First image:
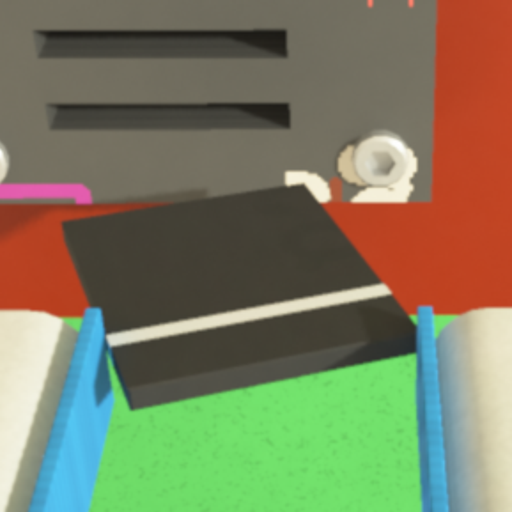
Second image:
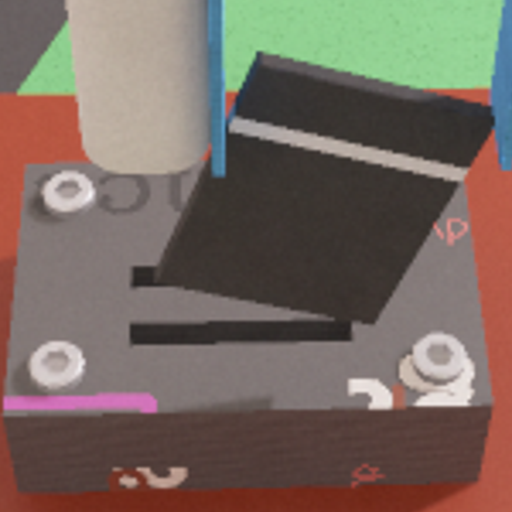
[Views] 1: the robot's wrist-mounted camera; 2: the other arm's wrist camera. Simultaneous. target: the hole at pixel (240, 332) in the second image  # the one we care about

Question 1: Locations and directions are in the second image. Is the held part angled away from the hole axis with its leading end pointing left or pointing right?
left
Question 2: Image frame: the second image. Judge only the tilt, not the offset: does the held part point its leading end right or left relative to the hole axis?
left
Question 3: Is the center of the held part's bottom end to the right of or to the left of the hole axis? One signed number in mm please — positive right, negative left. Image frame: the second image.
2.7
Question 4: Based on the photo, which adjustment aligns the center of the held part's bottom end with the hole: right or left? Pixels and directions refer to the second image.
left
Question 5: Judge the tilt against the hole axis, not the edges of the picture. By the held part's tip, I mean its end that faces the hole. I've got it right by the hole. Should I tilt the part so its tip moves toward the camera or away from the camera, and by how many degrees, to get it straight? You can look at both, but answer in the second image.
Tip away from the camera, 6°
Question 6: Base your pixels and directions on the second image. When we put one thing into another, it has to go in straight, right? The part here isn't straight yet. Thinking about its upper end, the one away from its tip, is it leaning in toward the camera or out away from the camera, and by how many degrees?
Out away from the camera, 6 degrees.
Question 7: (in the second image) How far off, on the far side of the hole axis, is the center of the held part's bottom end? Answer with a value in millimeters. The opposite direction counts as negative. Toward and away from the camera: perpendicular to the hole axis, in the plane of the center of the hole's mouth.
-3.9
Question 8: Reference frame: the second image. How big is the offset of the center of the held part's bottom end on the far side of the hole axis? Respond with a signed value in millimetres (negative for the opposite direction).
-3.9
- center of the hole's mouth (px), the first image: (168, 116)
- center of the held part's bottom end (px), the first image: (186, 210)
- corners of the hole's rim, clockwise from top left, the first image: (44, 103), (289, 102), (290, 129), (49, 130)
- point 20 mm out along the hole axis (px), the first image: (145, 215)
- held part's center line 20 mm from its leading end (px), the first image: (240, 302)
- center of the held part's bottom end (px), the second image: (265, 298)
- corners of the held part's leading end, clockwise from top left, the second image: (155, 269), (371, 311), (372, 326), (155, 284)
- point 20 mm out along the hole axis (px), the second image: (239, 222)
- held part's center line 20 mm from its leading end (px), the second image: (334, 171)
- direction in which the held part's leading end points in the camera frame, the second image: [-0.35, 0.70, 0.62]
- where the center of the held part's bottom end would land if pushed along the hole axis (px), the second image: (265, 362)
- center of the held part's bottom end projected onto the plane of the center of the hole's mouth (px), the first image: (197, 151)
